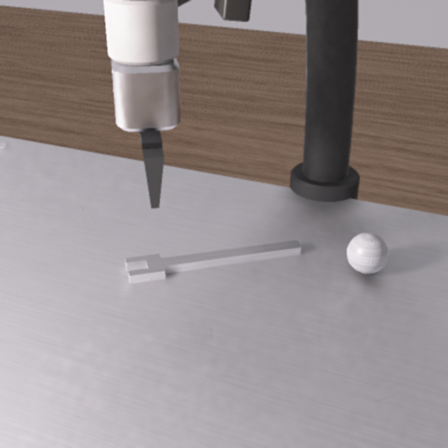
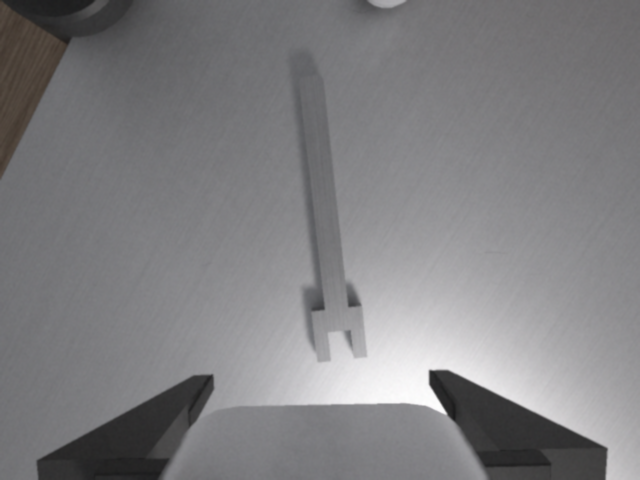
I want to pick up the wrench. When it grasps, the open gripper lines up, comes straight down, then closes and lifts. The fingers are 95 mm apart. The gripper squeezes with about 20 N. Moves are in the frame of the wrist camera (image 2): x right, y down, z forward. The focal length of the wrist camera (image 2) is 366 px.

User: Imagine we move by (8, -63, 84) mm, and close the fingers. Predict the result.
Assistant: It's held firmly, and lifts cleanly.
